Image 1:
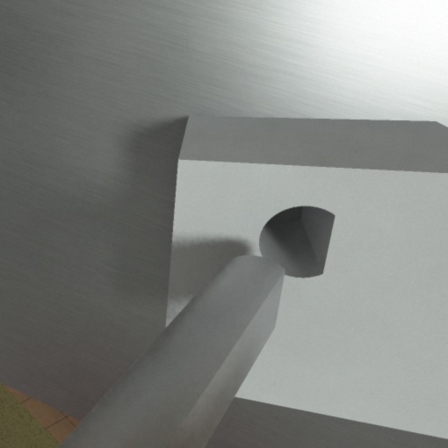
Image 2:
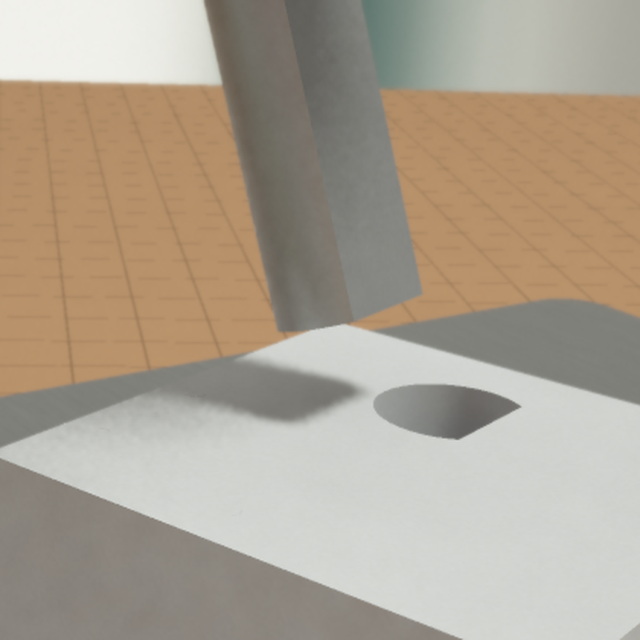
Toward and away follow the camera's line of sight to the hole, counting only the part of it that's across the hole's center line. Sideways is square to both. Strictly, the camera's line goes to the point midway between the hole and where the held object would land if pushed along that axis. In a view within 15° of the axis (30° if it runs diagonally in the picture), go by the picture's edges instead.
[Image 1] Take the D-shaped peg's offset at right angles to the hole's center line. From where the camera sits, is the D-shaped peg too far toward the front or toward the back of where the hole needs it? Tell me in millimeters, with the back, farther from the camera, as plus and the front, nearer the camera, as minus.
+5.5 mm
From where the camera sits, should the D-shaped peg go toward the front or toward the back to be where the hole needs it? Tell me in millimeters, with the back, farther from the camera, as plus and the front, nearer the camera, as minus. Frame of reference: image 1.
-5.5 mm
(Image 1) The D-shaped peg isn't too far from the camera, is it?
Yes, it is.
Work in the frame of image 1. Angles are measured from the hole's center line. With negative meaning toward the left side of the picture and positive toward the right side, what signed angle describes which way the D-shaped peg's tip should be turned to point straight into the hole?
-19°
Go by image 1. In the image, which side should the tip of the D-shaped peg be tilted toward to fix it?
Left
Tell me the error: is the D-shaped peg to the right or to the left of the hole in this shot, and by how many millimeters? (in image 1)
To the left, 14.7 millimeters
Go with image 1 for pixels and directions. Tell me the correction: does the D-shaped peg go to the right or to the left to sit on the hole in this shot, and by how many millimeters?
To the right, 14.7 millimeters
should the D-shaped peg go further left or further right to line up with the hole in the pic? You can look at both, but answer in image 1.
further right
